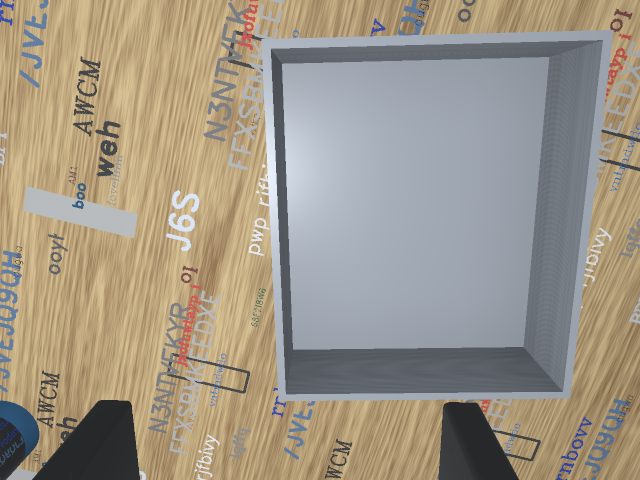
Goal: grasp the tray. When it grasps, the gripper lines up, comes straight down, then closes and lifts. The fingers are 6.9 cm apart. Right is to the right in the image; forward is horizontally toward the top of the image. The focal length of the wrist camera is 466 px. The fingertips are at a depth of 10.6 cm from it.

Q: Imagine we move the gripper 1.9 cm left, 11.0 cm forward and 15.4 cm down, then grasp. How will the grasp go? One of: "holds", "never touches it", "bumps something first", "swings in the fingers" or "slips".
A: bumps something first
